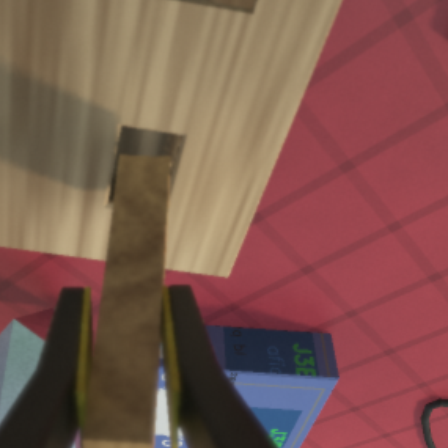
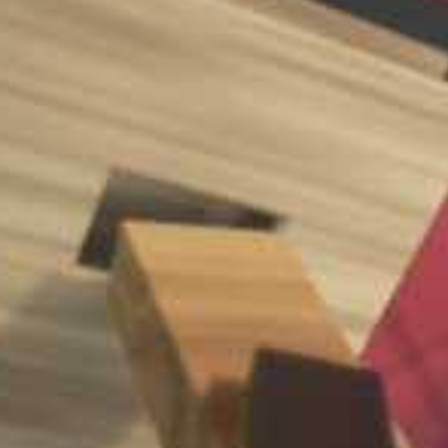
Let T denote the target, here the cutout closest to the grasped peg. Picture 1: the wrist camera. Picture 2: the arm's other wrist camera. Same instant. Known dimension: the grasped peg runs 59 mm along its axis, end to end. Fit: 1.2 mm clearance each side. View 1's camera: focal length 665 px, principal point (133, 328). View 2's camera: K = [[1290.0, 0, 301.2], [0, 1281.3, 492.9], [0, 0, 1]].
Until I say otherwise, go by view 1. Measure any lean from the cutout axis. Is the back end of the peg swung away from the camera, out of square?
Yes
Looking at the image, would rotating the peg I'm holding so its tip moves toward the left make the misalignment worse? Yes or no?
No
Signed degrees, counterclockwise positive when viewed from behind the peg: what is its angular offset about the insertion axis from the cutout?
+10.0
